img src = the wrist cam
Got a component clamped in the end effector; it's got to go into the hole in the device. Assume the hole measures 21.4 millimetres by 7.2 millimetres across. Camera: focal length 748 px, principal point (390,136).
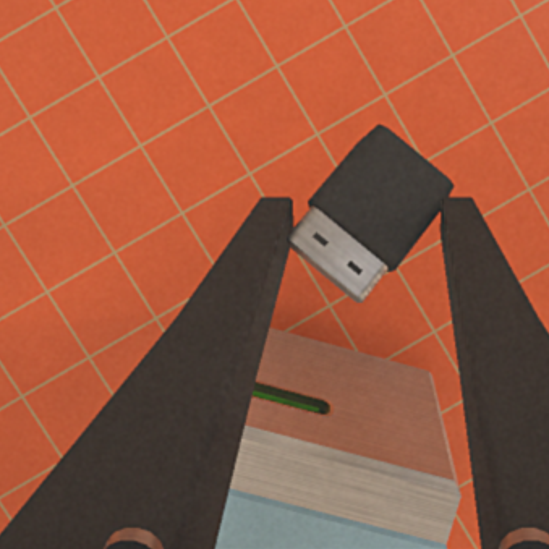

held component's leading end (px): (322,271)
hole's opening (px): (282,396)
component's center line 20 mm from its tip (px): (380,199)
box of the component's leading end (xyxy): [282, 237, 363, 304]
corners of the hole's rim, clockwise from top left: (236,377), (330,402), (329,416), (230,390)
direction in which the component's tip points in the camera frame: [-0.60, 0.72, -0.34]
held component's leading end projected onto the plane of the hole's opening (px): (283,404)

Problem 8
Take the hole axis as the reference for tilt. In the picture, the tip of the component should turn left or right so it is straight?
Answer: right

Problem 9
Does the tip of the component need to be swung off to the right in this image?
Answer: Yes.

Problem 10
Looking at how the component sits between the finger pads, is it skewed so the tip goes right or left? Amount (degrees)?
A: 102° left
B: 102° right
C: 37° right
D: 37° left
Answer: D

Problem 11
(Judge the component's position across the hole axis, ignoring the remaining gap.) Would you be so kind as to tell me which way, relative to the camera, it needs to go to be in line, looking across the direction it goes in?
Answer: Away from the camera

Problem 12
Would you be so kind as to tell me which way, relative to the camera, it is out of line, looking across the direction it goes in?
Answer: Toward the camera

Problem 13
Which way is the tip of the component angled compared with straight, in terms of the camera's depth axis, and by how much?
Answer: Toward the camera, 24°

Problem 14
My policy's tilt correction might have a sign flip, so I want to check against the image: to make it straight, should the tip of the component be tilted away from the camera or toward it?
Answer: The tip should be tilted away from the camera.
